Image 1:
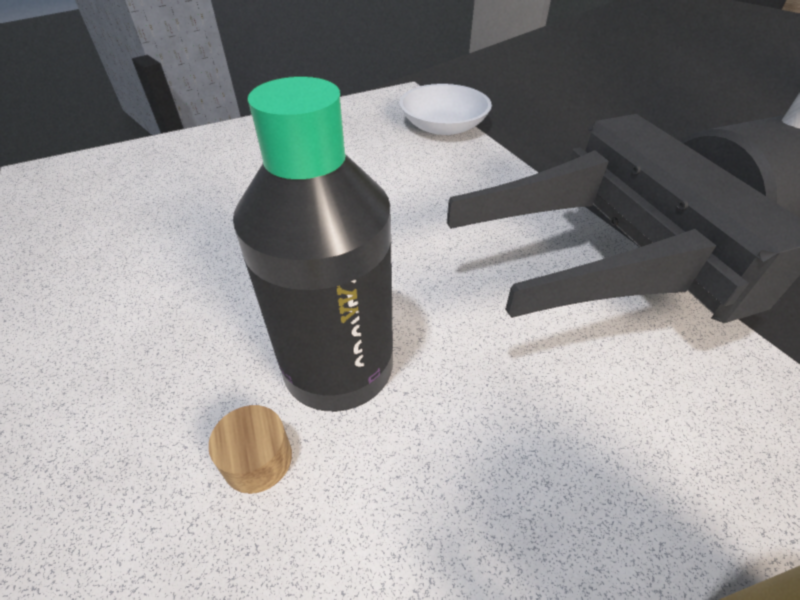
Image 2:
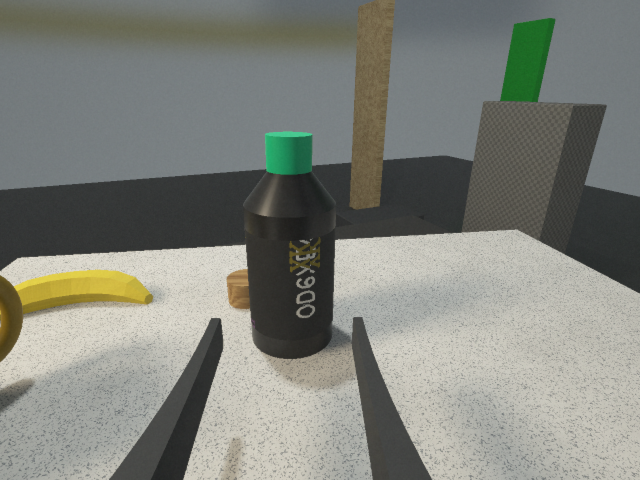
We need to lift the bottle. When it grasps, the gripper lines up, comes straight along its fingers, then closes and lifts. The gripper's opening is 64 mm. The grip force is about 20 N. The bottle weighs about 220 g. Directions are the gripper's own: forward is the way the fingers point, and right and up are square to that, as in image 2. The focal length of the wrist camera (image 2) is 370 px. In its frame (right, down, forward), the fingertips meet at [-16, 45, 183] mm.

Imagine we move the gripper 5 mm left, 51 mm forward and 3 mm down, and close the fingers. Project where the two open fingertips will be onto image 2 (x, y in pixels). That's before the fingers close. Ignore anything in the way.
[232, 286] and [334, 286]

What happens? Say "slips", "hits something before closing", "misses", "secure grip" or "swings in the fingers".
slips
